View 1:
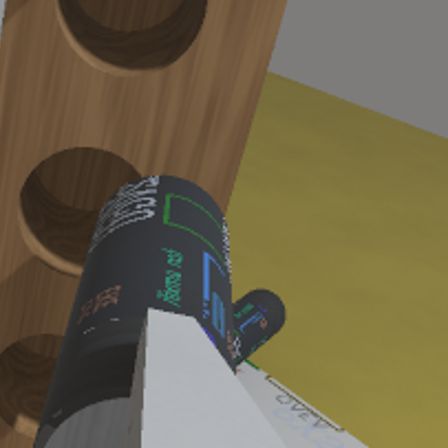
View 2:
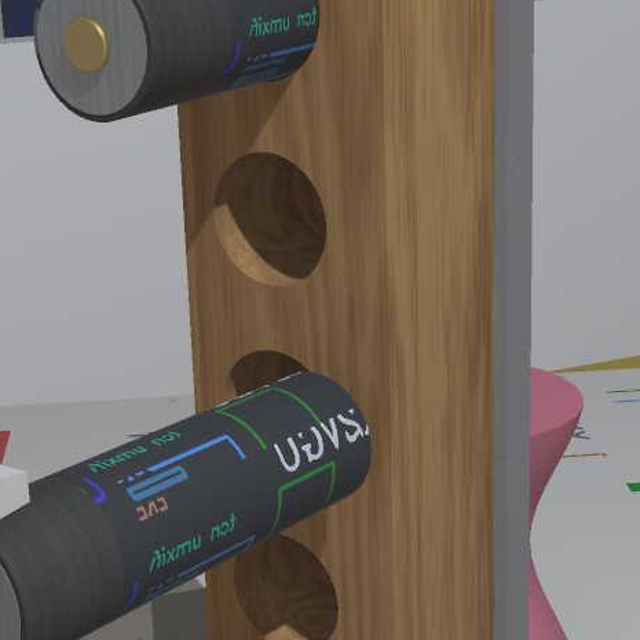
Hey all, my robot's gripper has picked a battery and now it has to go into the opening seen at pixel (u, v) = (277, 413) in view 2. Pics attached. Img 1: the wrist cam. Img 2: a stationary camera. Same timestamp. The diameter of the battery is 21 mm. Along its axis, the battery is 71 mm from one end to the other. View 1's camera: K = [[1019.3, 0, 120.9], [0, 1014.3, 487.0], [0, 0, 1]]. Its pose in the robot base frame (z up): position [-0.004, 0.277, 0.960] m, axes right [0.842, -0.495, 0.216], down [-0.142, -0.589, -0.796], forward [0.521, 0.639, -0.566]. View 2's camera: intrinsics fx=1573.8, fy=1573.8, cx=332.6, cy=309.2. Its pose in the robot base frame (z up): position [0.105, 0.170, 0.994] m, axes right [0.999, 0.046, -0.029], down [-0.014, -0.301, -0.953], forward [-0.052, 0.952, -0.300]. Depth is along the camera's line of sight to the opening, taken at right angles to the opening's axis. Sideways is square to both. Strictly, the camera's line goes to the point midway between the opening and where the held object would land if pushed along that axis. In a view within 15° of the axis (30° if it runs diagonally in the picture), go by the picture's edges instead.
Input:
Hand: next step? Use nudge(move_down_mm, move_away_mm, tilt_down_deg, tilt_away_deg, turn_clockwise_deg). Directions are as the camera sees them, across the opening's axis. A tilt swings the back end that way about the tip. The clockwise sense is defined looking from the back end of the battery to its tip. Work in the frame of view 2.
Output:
nudge(-6.4, 10.2, 4, -3, 0)
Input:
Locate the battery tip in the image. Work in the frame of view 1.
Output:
(161, 241)
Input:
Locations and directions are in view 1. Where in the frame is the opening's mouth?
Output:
(85, 215)
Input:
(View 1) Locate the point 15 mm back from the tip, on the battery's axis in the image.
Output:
(157, 277)
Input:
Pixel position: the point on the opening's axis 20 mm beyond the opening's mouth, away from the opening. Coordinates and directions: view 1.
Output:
(81, 265)
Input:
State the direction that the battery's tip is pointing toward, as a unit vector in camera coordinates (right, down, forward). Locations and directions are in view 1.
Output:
[0.07, -0.54, 0.84]
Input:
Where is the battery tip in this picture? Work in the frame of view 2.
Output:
(318, 435)
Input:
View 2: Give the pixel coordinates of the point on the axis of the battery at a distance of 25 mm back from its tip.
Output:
(212, 486)
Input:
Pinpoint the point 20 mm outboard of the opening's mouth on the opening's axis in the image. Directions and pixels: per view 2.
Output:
(202, 455)
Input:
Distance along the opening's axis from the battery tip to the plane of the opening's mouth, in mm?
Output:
6 mm
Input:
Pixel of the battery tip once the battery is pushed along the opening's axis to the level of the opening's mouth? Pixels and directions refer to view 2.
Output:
(338, 423)
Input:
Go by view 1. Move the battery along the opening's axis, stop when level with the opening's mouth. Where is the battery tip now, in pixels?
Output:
(159, 228)
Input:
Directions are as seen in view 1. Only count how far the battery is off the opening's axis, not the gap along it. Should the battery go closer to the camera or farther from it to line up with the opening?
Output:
Closer
